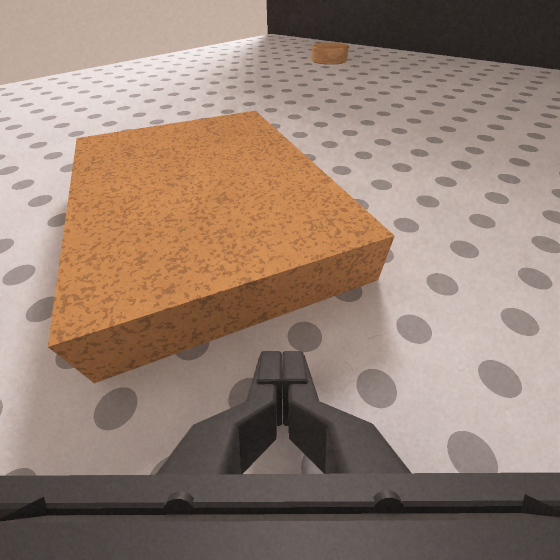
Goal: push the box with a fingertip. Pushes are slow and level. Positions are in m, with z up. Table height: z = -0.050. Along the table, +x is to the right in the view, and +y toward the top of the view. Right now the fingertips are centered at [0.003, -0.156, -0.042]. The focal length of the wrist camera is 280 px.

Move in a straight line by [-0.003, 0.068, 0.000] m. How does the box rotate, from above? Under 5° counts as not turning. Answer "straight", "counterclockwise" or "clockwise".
counterclockwise
